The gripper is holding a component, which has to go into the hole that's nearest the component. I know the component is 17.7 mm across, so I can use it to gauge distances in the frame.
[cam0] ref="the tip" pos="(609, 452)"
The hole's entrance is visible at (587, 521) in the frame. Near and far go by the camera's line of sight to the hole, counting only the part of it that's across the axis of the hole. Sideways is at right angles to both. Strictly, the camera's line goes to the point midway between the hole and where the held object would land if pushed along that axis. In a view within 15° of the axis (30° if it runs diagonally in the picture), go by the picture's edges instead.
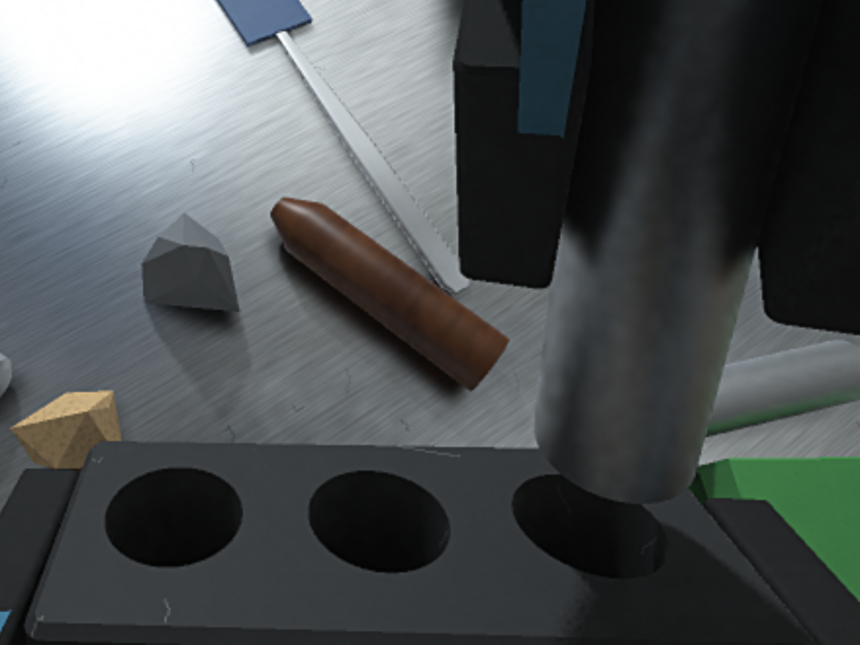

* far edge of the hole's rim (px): (593, 479)
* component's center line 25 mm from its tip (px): (640, 288)
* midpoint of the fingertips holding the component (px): (651, 203)
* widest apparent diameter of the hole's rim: 166 px
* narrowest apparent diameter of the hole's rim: 90 px
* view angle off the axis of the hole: 52°
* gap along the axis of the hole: 12.1 mm
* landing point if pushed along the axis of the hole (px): (597, 533)

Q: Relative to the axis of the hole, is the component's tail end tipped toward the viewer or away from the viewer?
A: toward

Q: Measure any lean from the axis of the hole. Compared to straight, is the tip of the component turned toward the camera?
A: No

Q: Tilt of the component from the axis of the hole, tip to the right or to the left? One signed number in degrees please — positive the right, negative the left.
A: -1

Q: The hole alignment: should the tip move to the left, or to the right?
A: left

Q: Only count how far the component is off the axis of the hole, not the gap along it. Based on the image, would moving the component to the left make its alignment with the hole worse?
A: No

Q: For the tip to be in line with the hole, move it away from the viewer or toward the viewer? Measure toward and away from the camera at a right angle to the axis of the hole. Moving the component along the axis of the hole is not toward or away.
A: away

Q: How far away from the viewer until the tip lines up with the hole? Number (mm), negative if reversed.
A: 1.7
